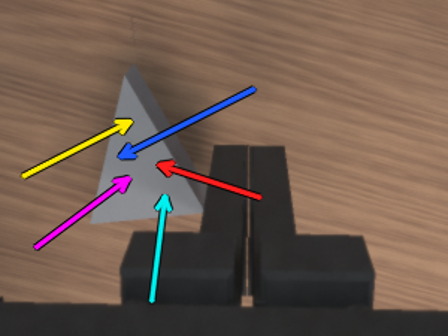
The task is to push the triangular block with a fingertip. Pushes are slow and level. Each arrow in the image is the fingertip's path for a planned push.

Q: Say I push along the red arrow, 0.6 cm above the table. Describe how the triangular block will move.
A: It slides, and turns clockwise by about 30° (seen from above).
